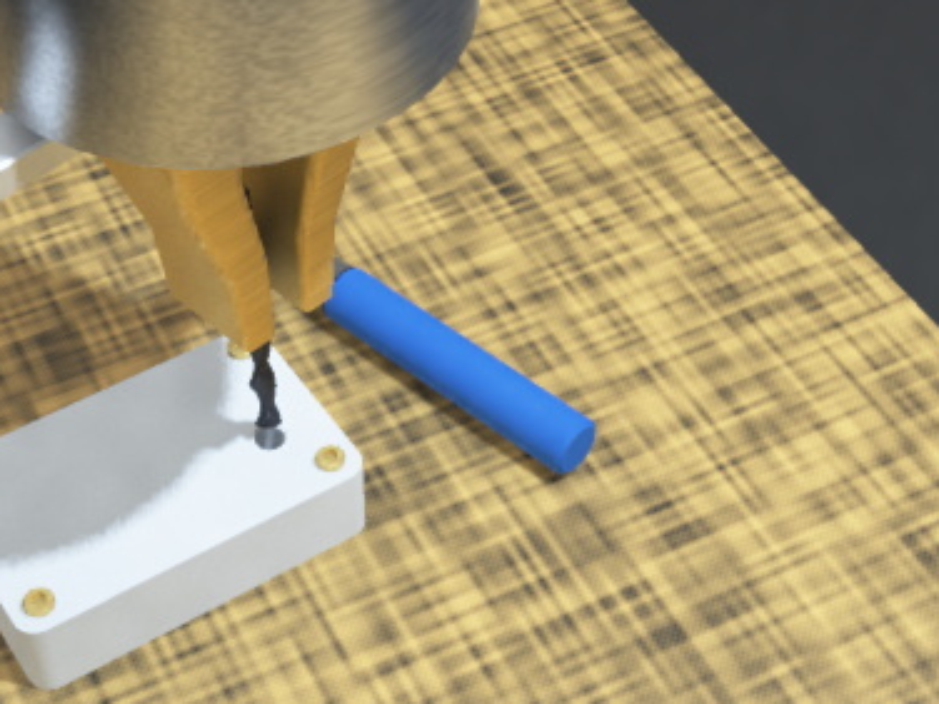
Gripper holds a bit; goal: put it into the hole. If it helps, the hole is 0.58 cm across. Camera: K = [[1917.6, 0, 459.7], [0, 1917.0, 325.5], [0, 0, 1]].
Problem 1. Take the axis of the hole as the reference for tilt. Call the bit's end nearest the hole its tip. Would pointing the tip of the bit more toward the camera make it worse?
No

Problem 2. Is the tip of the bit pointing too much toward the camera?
No
